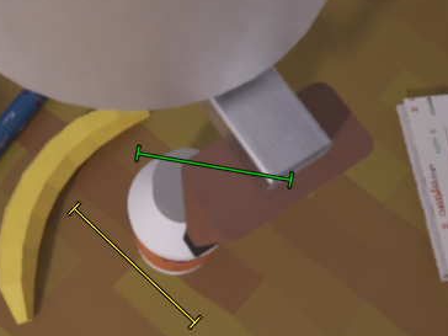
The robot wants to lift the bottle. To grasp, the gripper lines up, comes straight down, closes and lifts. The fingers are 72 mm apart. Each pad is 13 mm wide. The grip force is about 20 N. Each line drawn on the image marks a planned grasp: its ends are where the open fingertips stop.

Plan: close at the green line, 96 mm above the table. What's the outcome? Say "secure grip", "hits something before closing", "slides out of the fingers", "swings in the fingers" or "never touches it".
slides out of the fingers
